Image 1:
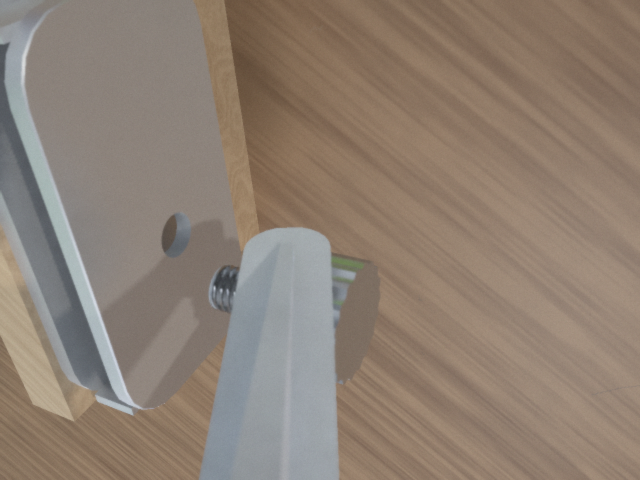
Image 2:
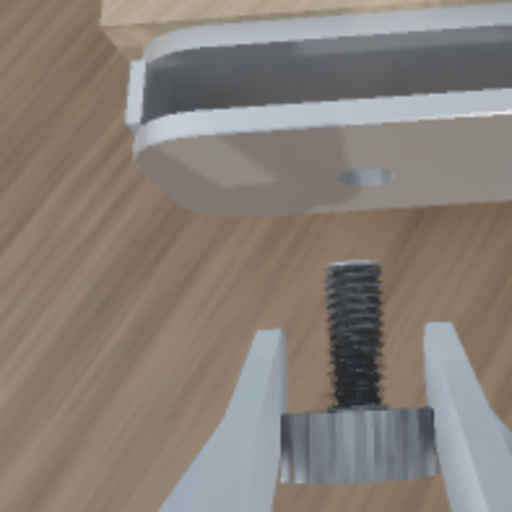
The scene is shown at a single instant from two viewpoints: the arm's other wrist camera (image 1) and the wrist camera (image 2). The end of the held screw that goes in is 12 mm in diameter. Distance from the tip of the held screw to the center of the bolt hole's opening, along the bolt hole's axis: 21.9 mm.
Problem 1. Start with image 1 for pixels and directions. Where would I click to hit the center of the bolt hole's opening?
(176, 235)

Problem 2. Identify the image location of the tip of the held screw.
(220, 286)

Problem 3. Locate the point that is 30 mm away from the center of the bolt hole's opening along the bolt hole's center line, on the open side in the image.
(270, 257)

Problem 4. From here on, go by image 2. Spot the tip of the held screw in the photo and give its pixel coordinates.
(353, 265)

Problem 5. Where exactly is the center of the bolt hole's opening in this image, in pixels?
(366, 177)

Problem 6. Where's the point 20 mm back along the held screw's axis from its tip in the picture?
(356, 372)

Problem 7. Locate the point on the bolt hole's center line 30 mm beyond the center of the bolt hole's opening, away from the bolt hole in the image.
(374, 313)

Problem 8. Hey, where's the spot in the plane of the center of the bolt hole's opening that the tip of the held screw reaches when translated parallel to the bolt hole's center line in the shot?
(348, 161)

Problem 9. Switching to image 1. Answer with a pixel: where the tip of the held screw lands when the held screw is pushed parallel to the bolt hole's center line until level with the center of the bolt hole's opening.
(152, 268)

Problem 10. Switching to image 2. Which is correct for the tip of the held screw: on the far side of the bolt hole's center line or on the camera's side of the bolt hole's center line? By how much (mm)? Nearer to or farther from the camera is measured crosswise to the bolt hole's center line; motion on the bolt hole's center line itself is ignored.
11.6 mm to the camera's side

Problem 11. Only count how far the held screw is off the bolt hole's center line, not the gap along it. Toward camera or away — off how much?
11.6 mm toward the camera.

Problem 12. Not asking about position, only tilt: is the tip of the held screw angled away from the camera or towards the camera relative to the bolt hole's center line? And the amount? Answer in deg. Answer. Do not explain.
1° towards

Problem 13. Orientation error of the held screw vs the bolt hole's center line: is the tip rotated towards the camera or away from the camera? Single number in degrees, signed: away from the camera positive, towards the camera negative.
-1

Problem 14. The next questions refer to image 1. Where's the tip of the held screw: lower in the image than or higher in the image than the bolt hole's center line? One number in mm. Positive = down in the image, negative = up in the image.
10.3

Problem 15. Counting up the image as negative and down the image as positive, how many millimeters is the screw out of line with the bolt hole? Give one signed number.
+10.3 mm
